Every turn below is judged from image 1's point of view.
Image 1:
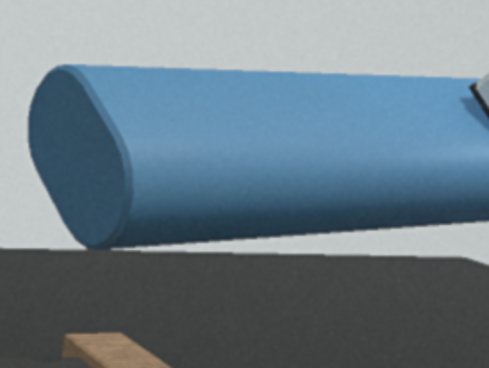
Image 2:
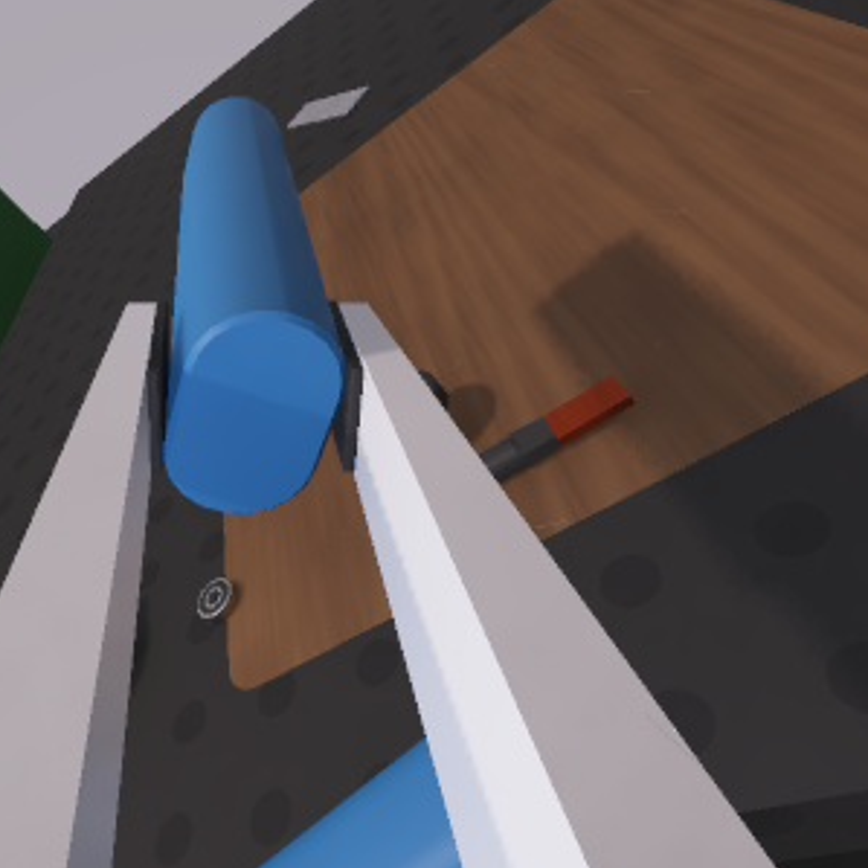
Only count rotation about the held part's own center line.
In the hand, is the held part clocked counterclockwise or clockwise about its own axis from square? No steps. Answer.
Counterclockwise

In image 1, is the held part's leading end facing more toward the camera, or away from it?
Toward

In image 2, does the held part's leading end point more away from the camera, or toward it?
Away
